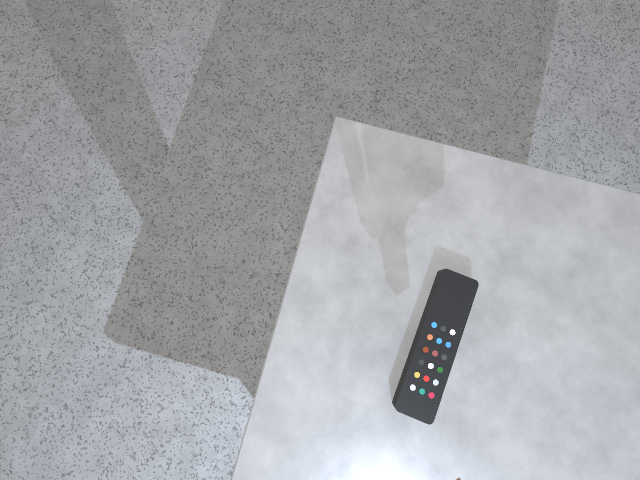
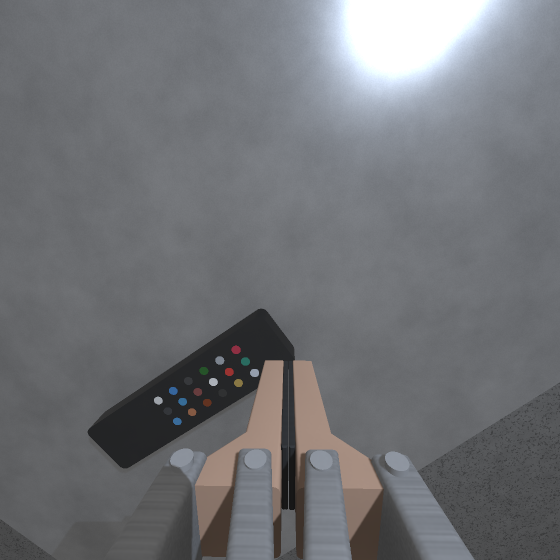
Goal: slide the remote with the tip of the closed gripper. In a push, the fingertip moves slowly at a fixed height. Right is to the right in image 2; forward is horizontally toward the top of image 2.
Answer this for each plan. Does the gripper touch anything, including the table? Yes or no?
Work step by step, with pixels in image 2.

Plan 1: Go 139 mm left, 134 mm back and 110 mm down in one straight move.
Path of the gripper's tip: (288, 383) to (127, 441)
Height above the table: 124 mm to 14 mm
After 212 mm, a finger hits the remote at (133, 449).
Answer: Yes
